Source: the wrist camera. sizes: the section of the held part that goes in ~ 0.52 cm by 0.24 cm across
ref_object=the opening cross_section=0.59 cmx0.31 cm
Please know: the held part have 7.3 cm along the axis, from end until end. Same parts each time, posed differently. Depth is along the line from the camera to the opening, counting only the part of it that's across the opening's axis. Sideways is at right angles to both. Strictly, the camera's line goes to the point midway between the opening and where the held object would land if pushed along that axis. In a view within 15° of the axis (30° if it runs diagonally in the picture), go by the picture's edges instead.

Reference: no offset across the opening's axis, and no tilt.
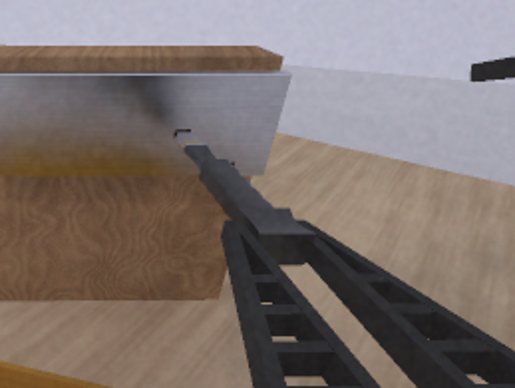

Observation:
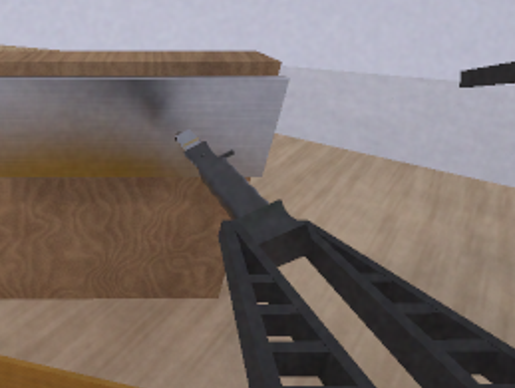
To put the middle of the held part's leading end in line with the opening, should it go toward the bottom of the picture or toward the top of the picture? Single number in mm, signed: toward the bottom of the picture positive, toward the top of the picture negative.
+2.6

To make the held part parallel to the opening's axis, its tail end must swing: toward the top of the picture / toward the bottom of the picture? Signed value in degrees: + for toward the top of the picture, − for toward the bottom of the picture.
0

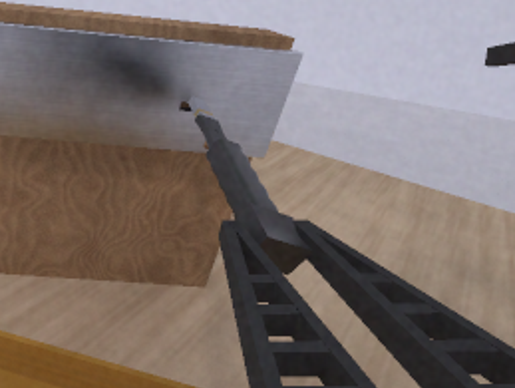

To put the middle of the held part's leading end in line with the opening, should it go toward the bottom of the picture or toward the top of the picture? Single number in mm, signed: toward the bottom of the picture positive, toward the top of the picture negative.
+3.2

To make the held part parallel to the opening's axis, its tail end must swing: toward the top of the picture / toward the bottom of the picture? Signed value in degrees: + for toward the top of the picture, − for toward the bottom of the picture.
+11

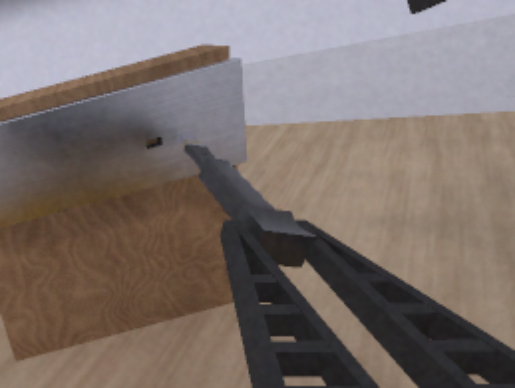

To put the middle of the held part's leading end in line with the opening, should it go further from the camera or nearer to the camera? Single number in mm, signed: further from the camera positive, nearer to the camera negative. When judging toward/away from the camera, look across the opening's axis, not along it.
-7.8

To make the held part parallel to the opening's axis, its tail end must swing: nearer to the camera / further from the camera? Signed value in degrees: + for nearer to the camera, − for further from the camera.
-1

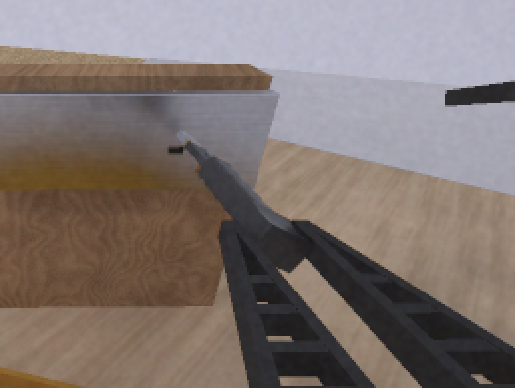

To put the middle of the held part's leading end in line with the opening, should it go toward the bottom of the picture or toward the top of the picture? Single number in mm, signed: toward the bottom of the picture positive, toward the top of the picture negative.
+7.5

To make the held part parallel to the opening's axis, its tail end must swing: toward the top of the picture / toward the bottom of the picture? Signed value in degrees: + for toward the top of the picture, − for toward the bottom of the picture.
0

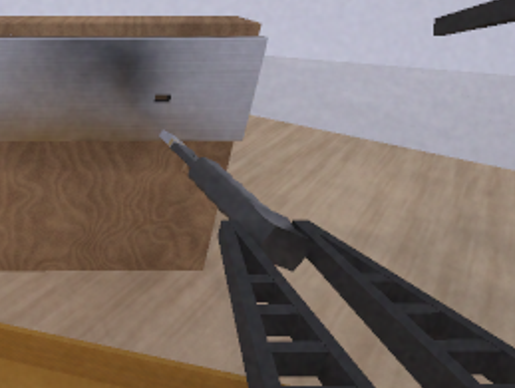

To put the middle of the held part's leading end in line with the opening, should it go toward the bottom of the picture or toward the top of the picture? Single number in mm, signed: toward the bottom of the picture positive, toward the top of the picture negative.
-9.6

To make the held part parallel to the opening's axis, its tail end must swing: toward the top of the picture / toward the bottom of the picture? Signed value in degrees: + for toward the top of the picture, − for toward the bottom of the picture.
0

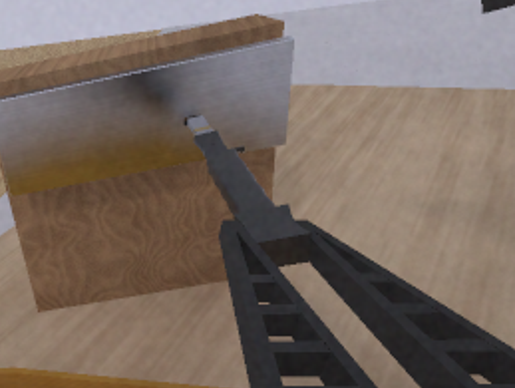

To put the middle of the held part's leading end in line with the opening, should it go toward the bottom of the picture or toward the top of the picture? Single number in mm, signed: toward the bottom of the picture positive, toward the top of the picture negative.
+1.1

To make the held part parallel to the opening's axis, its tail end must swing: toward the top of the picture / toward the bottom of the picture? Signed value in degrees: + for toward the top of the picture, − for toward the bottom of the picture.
+5

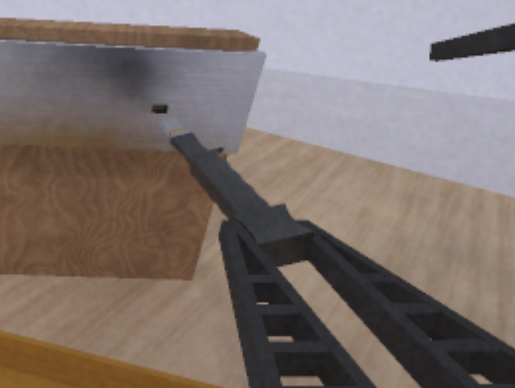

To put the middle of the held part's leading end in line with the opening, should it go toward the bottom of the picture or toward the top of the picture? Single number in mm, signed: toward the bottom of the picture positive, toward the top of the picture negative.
-1.4

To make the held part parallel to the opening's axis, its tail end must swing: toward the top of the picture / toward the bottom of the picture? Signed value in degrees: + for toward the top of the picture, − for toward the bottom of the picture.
+4
